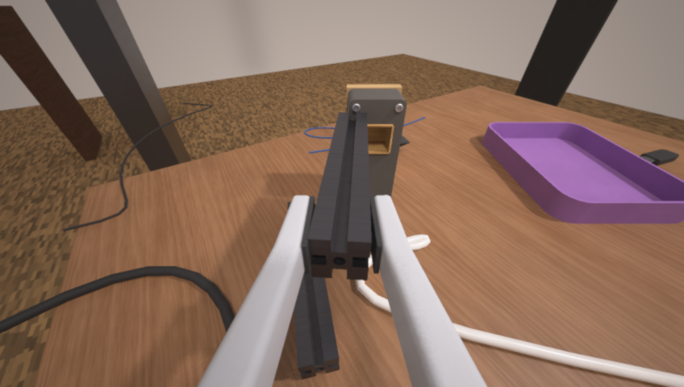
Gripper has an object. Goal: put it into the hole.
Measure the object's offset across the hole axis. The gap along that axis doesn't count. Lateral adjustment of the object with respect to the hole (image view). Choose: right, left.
Right
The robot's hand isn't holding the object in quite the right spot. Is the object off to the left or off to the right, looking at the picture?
It's off to the left.
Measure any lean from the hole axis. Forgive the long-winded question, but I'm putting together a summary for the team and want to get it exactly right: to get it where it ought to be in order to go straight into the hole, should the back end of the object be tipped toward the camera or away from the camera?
Away
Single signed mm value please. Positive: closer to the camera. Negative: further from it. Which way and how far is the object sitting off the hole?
15.6
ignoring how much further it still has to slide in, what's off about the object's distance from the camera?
it's too close
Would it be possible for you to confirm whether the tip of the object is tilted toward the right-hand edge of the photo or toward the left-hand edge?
It is tilted toward the right-hand edge.
